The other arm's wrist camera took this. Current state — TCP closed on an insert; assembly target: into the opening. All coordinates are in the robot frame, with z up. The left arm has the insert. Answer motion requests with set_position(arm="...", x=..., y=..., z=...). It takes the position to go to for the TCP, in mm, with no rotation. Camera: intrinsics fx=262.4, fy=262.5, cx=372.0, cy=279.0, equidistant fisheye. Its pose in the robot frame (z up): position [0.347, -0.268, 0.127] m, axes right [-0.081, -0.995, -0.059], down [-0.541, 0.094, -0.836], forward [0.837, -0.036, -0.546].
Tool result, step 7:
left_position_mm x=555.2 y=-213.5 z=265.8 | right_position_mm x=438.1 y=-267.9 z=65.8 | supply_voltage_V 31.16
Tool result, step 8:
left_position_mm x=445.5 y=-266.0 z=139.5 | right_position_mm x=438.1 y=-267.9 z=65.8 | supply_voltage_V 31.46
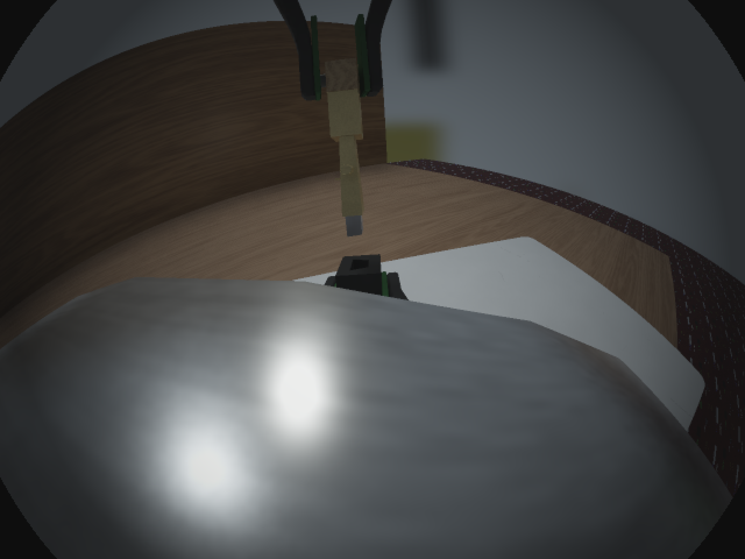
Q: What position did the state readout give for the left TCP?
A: x=445.5 y=-266.0 z=139.5
